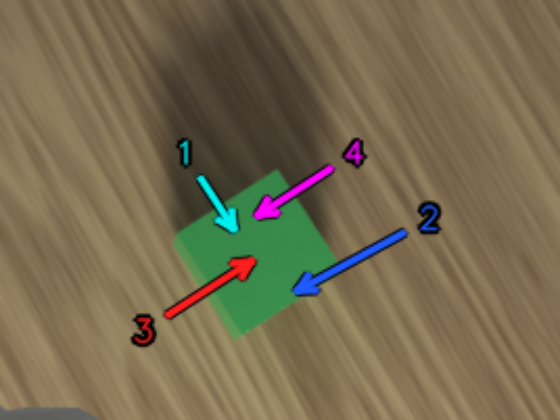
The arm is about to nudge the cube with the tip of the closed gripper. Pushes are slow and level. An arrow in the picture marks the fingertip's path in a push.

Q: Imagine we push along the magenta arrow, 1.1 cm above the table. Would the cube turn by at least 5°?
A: Yes

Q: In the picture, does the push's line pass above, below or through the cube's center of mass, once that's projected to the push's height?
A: Above it

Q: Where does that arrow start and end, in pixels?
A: From (330, 168) to (258, 215)
